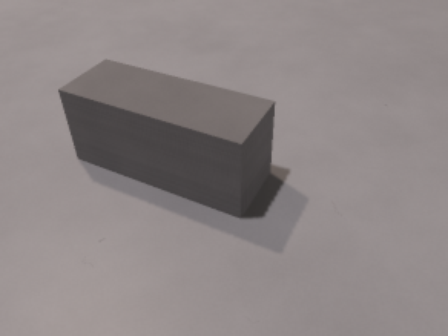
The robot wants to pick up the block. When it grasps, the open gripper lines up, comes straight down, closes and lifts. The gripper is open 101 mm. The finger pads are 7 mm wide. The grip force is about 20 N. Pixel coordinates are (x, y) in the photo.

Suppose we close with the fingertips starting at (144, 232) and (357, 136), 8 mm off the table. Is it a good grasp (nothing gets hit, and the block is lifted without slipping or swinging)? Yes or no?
No
